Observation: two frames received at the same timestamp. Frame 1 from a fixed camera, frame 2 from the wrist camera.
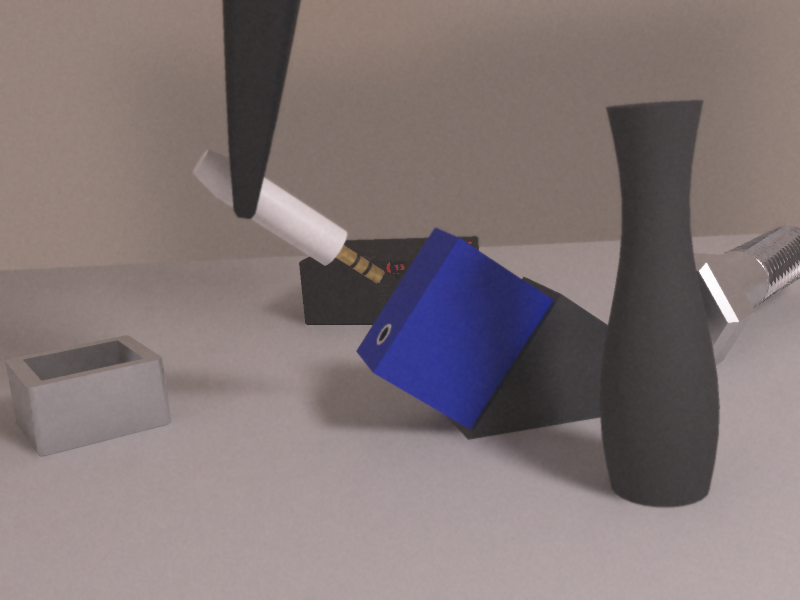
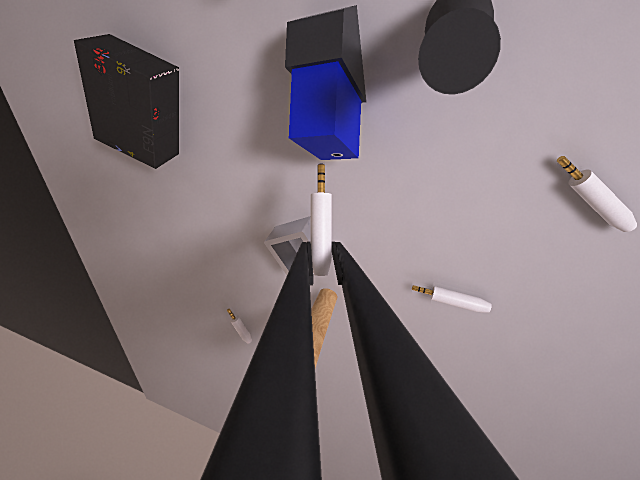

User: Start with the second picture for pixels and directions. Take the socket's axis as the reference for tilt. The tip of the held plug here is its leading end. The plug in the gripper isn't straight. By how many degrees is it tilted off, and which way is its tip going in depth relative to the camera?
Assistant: 2°, tip away from the camera
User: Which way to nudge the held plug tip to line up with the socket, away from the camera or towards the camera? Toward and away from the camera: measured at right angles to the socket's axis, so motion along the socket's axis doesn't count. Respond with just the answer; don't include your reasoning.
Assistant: Away
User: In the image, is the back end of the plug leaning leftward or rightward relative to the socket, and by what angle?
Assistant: Rightward, 3°
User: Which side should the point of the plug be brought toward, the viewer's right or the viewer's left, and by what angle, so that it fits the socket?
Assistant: The viewer's right, 3°
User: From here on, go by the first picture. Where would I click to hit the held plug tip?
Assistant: x=381, y=278
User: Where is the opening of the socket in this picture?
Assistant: x=383, y=334
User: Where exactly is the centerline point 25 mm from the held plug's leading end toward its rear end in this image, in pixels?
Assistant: x=296, y=223
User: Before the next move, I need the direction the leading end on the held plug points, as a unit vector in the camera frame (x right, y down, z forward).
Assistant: [0.78, 0.50, 0.36]
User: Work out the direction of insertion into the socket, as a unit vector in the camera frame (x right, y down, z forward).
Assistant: [0.81, 0.50, 0.31]
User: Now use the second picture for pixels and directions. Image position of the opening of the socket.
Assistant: x=337, y=154
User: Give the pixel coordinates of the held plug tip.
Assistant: x=321, y=164
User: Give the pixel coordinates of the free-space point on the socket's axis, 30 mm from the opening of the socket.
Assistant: x=334, y=216
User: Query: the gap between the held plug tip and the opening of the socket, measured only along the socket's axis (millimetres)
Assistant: 7.0
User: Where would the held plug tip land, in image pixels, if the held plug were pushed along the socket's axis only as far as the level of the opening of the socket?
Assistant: x=321, y=149
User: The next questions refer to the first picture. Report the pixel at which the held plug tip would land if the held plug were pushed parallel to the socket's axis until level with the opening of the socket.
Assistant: x=404, y=292
